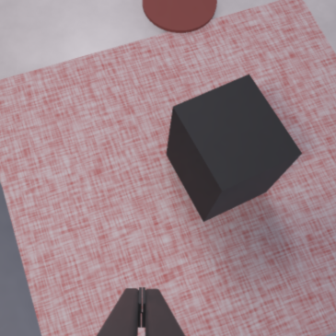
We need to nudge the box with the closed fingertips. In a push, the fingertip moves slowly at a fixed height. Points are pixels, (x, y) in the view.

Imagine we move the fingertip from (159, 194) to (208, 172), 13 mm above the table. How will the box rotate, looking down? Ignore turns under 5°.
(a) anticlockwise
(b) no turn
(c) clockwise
b
